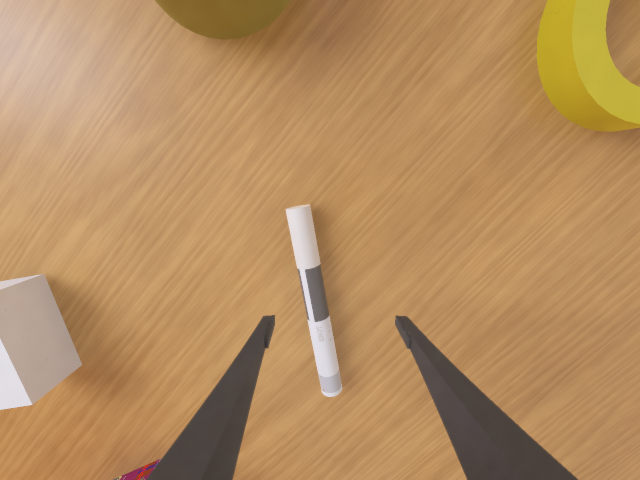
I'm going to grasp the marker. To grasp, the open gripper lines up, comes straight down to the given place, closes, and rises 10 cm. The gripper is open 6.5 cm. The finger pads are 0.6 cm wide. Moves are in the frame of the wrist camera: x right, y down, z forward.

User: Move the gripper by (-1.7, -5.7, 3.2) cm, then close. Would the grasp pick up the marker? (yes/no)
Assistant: yes

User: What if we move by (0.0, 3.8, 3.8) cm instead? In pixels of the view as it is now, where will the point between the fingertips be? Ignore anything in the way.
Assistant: (332, 359)

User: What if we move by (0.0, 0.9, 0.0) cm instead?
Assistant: (335, 336)

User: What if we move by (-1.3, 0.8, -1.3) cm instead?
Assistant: (309, 344)

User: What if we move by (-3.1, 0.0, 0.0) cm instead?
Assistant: (278, 319)

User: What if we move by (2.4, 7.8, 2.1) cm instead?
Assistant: (372, 436)

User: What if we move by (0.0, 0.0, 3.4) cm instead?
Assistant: (332, 305)

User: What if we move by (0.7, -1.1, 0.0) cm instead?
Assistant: (347, 299)

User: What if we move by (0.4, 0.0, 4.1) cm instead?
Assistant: (338, 302)
